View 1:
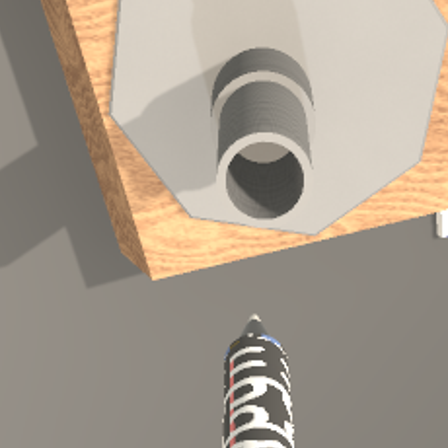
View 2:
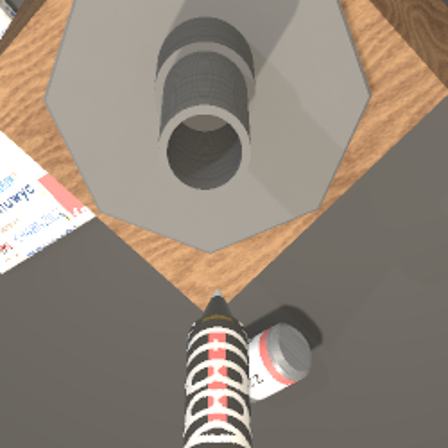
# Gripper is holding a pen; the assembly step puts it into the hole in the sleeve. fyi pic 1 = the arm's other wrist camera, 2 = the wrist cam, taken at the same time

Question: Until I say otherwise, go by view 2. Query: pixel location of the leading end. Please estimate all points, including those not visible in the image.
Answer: [217, 292]
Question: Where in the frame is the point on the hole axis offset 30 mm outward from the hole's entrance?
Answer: [204, 208]
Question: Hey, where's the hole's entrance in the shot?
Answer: [204, 152]
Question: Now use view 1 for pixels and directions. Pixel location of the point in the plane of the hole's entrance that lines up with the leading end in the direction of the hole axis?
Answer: [252, 178]
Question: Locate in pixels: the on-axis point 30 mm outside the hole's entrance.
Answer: [266, 234]
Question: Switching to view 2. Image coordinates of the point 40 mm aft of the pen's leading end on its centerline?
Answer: [217, 413]
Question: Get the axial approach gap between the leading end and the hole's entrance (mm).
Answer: 68.7 mm
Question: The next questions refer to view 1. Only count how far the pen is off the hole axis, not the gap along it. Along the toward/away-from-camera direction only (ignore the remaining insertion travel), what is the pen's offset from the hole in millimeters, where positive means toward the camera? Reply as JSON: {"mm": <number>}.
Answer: {"mm": 0.7}
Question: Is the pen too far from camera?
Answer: No
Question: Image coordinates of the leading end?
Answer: [254, 317]
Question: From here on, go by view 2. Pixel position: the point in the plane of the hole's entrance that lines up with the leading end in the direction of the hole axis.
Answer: [216, 148]
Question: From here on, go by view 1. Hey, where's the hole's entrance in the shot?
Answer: [264, 181]
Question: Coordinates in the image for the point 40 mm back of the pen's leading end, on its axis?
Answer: [258, 431]
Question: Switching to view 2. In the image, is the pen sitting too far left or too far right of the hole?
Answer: Right
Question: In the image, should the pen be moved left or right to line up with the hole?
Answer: Left
